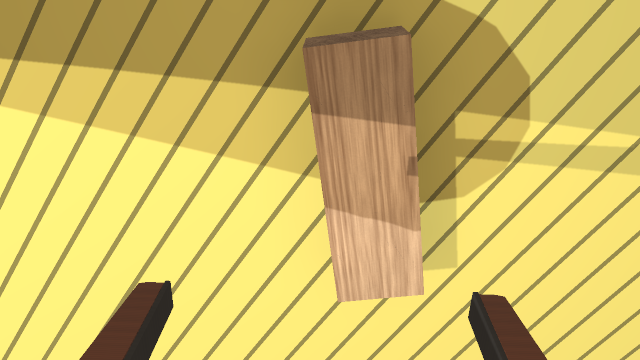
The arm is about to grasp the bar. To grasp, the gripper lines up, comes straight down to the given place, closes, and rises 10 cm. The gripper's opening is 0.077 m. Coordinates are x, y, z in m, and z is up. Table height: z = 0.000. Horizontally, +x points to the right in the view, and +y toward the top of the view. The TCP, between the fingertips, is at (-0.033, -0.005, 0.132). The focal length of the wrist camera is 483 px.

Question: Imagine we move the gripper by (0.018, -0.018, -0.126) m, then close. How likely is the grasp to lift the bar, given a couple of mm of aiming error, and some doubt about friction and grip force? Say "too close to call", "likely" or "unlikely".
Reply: likely

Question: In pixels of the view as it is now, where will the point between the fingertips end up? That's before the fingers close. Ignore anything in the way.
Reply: (360, 172)

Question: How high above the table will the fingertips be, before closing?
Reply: 0.006 m

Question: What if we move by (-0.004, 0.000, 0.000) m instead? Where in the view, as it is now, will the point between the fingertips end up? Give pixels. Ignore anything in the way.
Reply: (306, 298)

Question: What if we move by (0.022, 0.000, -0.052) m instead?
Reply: (385, 207)

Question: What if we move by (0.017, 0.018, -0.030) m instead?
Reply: (379, 186)
